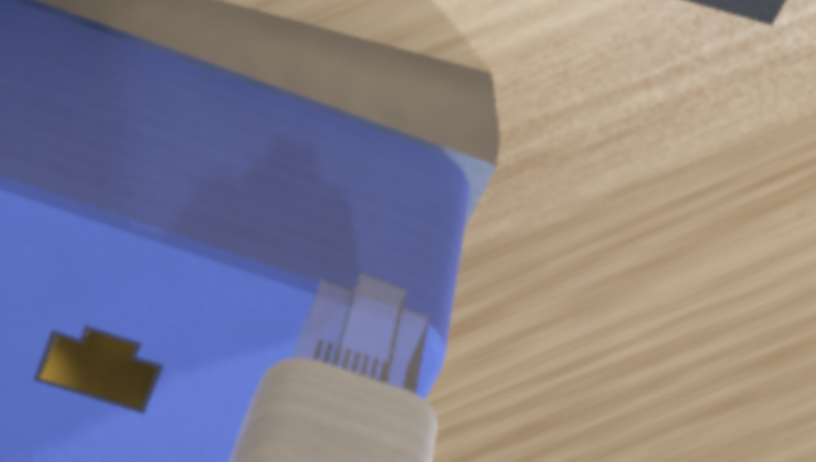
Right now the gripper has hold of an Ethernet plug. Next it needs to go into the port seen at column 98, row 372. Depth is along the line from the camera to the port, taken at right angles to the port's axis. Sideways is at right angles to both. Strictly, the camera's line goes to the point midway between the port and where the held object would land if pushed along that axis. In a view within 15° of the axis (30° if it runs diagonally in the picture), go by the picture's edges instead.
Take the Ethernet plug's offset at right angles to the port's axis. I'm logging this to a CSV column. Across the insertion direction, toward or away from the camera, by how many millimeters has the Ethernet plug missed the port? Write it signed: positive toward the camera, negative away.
31
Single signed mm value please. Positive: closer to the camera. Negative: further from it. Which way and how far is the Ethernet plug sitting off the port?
31
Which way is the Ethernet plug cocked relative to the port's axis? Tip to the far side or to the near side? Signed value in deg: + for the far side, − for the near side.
6
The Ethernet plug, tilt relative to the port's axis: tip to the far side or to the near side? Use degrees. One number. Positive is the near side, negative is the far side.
-6
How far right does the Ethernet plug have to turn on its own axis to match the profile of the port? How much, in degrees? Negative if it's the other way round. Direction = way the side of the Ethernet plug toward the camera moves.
1
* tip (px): [365, 322]
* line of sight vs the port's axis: 47°
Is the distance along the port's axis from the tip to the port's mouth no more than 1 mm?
no
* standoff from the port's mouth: 14 mm
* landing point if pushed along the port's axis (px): [385, 235]
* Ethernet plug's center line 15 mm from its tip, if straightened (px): [338, 437]
